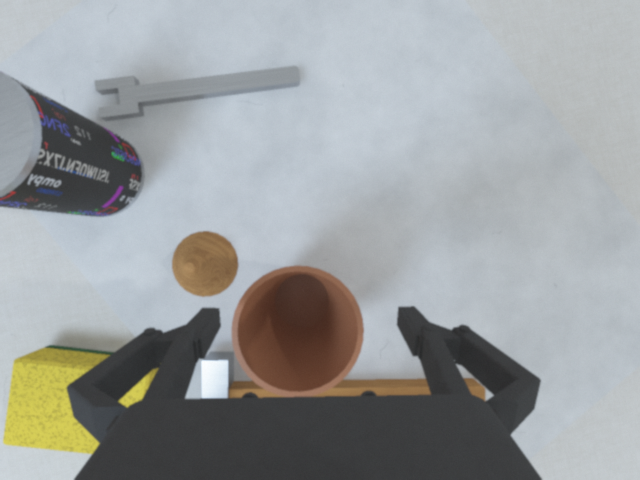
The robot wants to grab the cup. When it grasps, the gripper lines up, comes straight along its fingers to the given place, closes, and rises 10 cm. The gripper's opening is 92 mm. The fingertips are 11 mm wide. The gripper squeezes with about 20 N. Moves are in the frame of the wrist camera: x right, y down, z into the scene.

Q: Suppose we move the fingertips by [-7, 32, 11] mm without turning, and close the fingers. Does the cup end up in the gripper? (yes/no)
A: no
